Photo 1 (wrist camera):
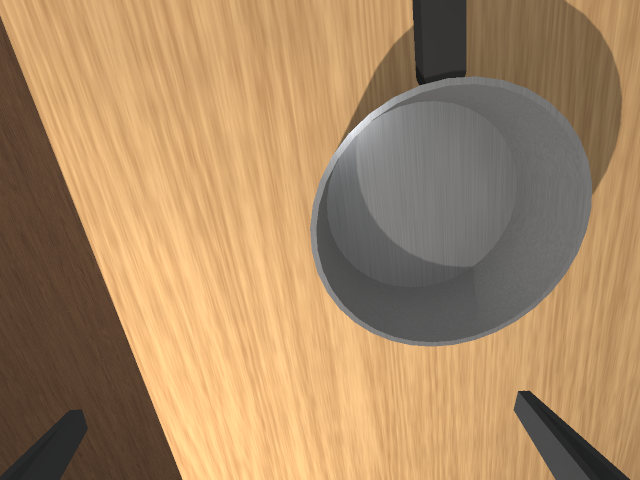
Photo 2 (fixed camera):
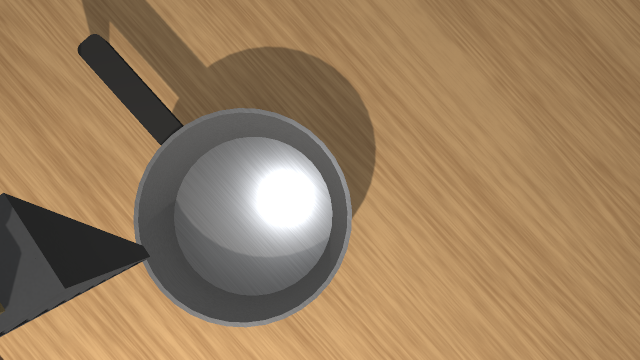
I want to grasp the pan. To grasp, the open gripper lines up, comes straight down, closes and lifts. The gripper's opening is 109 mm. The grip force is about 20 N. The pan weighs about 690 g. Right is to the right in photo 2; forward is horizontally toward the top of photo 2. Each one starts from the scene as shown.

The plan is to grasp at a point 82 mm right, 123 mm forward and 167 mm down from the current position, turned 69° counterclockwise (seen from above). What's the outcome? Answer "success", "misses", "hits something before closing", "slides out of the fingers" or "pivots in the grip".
pivots in the grip

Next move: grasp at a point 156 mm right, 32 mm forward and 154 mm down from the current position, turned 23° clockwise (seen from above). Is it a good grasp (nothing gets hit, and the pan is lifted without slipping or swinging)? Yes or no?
No

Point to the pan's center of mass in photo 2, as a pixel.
(245, 210)

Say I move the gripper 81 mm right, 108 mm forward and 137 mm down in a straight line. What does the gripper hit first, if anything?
Nothing

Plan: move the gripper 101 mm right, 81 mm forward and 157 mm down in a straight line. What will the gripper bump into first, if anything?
The pan
